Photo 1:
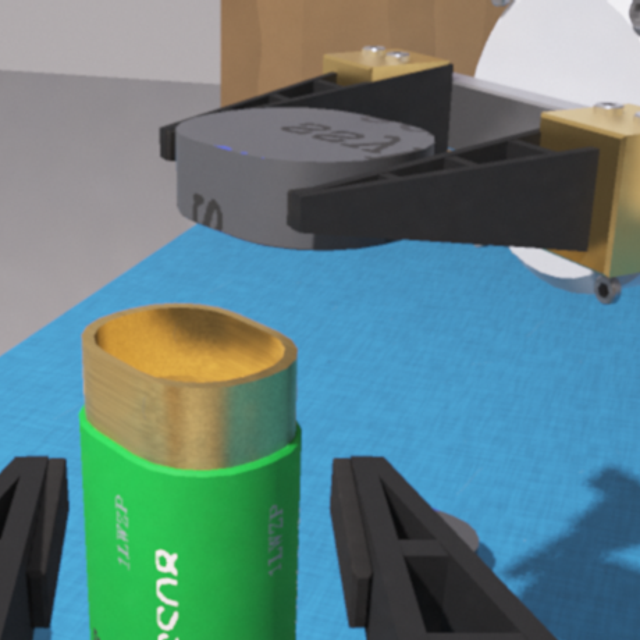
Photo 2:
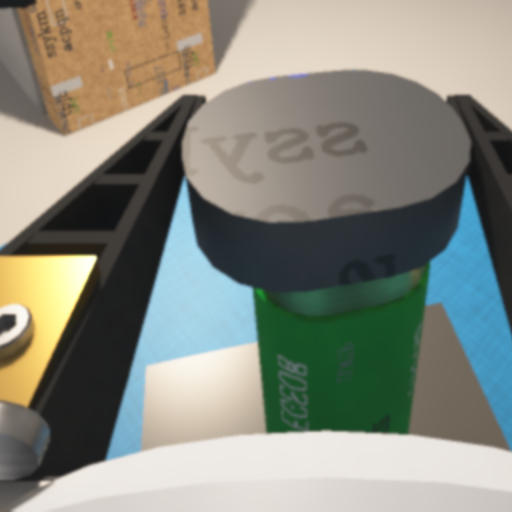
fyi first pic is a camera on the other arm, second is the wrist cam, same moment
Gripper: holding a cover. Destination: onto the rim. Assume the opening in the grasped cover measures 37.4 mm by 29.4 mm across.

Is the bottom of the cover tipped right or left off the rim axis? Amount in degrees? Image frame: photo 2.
0°
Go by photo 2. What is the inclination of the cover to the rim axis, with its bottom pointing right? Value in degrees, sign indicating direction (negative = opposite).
0
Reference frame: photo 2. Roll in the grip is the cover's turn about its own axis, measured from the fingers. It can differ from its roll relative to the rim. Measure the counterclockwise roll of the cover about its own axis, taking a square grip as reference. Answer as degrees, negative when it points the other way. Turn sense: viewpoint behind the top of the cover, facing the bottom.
12
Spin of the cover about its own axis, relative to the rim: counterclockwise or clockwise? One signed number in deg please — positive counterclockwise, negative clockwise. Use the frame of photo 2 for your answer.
-1
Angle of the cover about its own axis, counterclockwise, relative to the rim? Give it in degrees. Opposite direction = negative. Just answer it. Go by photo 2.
-1
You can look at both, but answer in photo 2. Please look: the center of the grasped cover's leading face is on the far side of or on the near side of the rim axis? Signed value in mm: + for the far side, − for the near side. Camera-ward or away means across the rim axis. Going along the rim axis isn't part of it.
-18.1
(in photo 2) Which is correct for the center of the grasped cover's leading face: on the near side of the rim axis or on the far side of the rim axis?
near side
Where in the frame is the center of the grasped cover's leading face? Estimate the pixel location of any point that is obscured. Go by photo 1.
[300, 213]
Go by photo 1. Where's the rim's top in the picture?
[187, 341]
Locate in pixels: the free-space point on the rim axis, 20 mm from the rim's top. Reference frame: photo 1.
[186, 219]
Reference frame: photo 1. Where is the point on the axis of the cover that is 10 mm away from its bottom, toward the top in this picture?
[301, 149]
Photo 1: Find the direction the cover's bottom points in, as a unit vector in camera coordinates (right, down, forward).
[0.01, 0.93, 0.37]
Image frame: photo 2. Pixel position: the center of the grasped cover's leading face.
[325, 196]
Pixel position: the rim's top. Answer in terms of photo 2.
[340, 204]
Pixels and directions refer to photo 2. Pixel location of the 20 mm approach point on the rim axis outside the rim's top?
[342, 124]
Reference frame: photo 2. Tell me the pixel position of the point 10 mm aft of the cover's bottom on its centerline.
[326, 145]
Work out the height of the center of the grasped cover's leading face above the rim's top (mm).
19.6
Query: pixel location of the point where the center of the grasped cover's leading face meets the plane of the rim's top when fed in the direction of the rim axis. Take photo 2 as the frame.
[325, 281]
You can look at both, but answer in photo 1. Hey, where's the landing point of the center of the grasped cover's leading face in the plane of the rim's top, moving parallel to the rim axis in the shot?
[297, 330]
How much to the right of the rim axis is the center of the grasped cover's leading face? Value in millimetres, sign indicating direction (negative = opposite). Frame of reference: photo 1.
17.5
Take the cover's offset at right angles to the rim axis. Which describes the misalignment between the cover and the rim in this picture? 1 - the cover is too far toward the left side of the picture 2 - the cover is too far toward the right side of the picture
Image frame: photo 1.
2
